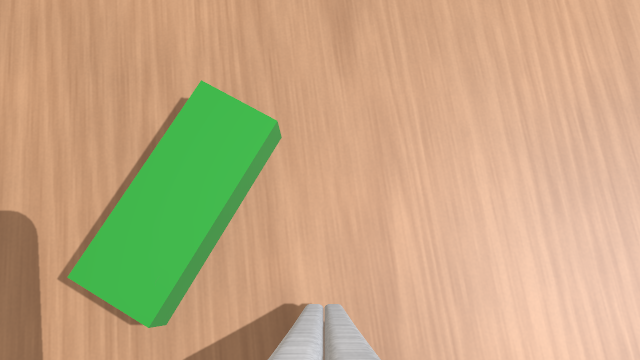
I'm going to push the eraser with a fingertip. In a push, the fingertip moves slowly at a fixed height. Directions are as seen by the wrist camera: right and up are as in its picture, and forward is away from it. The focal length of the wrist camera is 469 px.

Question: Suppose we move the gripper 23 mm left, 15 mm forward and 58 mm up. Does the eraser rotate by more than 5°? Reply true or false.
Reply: true

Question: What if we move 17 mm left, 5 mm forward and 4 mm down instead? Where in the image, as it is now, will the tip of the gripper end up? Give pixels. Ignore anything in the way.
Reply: (255, 329)

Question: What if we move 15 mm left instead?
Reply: (261, 320)
